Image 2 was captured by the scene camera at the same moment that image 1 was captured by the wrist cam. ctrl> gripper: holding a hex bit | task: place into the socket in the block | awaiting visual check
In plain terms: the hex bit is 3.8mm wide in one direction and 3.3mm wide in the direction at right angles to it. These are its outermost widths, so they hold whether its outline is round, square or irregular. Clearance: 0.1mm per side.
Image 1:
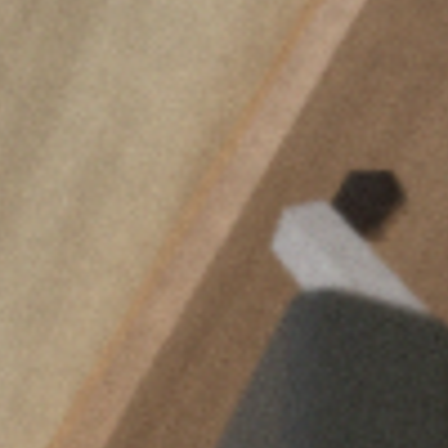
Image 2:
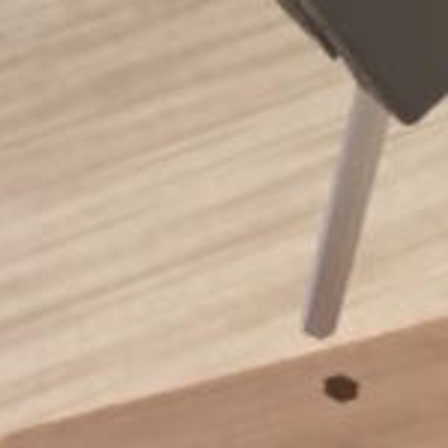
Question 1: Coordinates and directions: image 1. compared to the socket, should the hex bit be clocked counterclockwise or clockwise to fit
clockwise
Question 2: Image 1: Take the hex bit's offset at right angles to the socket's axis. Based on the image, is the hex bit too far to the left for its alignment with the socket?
Yes
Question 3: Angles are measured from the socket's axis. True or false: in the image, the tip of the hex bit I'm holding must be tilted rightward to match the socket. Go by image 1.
True
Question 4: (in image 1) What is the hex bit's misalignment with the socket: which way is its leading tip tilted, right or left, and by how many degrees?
Left, 2 degrees
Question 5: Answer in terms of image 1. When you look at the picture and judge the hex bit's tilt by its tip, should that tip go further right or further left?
The tip should go further right.
